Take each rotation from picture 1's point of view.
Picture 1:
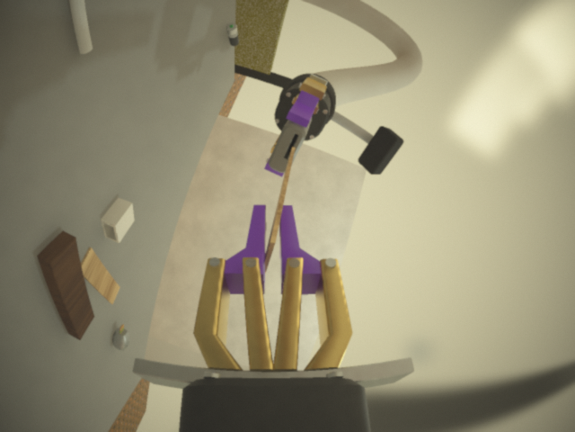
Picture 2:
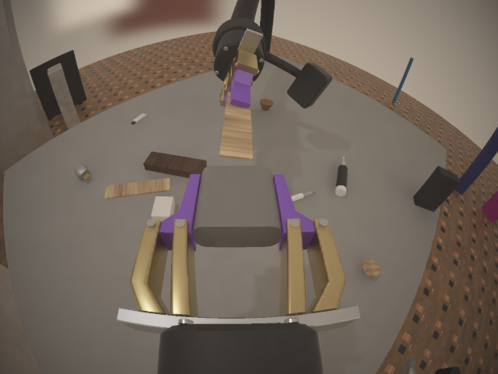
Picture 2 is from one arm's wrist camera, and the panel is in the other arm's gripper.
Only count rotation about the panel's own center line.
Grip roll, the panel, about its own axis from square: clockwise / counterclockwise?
clockwise
